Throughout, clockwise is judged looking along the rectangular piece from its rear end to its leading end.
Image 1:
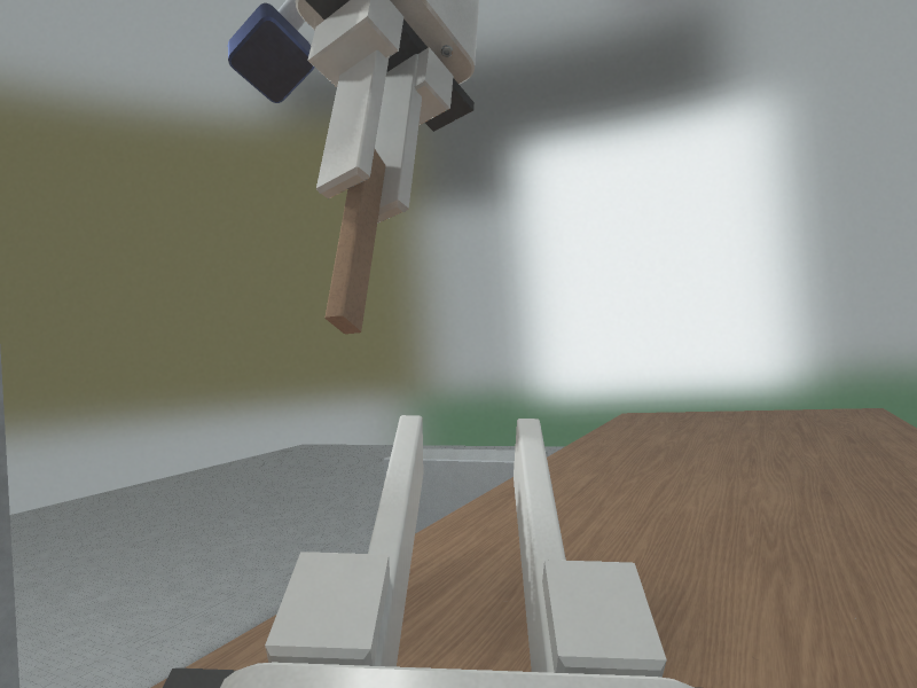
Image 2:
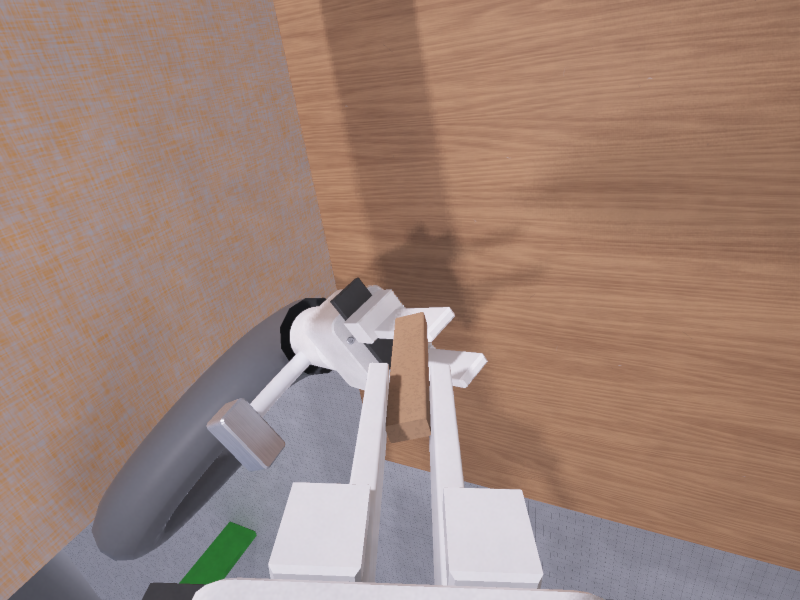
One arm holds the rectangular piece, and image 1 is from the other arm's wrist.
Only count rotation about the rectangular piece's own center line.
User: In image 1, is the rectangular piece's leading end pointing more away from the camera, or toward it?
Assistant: toward
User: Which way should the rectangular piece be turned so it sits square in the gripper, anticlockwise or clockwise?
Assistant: clockwise
